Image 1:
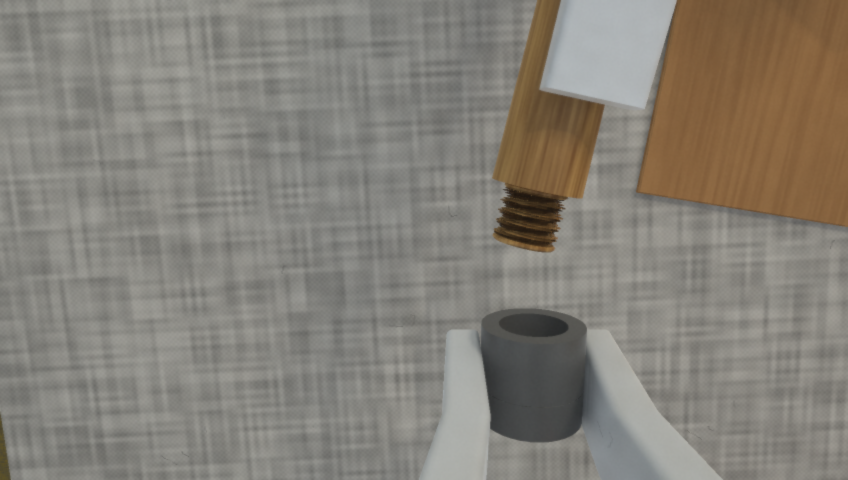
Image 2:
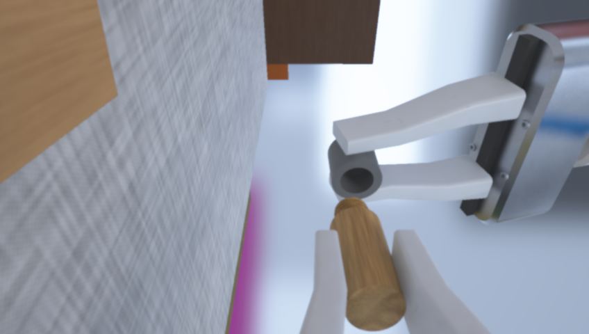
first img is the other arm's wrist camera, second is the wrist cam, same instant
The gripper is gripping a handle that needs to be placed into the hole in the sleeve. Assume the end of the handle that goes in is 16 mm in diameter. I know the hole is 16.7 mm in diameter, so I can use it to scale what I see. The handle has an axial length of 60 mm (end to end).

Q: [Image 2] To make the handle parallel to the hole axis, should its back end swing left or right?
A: Left
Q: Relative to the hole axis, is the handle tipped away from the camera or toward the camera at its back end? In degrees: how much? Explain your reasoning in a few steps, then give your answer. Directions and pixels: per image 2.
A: Tip at (350, 211)
50 mm back along its center line: (370, 288)
If it were straight, that would be at (369, 308)
The difference has a component of 16.9 px toward the camera
At about 1.66 px/mm, that's 16.9 / 1.66 = 10.2 mm
Its back end leans asin(10.2 / 50) = 12° that way, so its tip points away from the camera
=> Toward, 12°
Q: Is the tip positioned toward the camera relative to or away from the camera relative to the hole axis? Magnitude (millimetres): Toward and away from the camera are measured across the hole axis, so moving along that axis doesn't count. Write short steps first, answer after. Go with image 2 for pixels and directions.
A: Image 2: tip at (350, 211), hole at (356, 180)
Image 1: tip at (522, 244), hole at (533, 324)
Let g be the gap along the axis, d the offset away from image 2's camera, and s the offset to the right in image 2
s ≈ -5.6 mm
In image 2 it looks 13.0 mm out along the axis: 0.65 g + 0.76 d + 0.02 s = 13.0
In image 1 it looks 19.4 mm out along the axis: 0.94 g - 0.14 d - 0.3 s = 19.4
Solving: g = 19.0 mm, d = 1.0 mm
=> Away, 1.0 mm
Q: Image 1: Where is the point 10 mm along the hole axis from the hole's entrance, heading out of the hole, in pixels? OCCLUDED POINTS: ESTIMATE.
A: (534, 284)
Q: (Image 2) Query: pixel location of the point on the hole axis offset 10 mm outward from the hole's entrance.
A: (359, 194)
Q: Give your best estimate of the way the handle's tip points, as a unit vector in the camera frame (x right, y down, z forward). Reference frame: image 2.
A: [-0.01, -0.43, 0.90]
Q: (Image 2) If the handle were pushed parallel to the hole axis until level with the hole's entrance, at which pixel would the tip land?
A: (346, 184)
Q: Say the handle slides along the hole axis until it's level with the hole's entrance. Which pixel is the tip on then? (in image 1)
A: (520, 317)
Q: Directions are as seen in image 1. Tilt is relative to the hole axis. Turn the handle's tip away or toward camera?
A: away
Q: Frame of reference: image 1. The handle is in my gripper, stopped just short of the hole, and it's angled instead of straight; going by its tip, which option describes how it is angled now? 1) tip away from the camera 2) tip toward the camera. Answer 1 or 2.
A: 2
